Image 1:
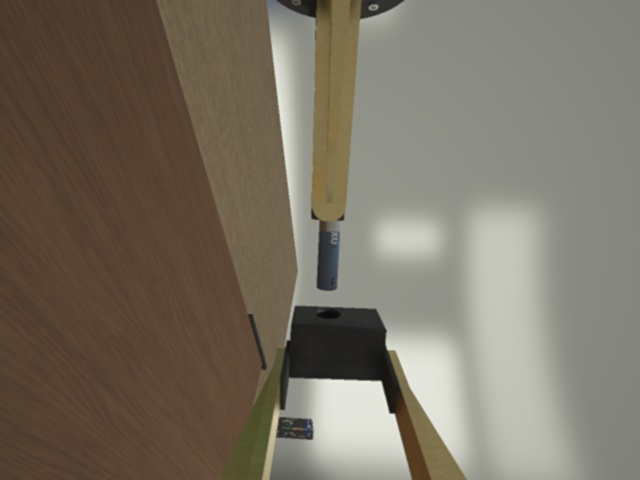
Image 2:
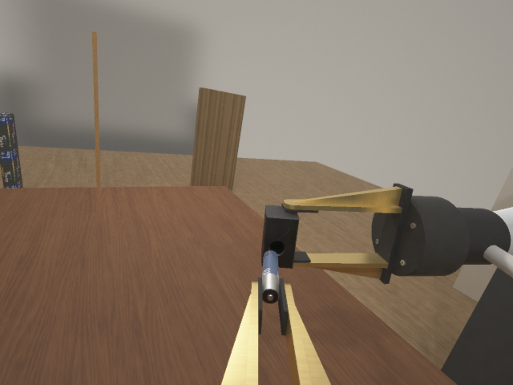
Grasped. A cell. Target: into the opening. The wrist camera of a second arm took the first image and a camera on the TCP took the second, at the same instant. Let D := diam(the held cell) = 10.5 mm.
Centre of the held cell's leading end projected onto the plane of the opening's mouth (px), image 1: [325, 309]
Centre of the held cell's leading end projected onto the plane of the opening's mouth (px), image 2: [270, 249]
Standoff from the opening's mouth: 11 mm
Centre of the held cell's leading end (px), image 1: [326, 288]
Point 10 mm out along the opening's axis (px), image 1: [329, 294]
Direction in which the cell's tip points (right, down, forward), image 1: [-0.05, 0.99, 0.11]
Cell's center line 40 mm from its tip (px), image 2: [270, 292]

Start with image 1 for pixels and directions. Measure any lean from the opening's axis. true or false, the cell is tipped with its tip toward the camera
true

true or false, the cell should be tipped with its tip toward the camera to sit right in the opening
false
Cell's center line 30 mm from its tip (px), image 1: [329, 228]
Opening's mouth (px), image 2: [276, 248]
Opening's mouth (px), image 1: [328, 313]

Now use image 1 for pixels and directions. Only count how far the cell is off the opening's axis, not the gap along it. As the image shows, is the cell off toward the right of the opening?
No
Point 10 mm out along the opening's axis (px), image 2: [277, 255]
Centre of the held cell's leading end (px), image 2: [270, 256]

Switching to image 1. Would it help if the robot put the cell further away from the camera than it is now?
No

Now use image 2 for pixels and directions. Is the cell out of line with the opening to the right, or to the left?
left

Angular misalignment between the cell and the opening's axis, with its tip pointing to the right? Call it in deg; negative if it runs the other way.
+3
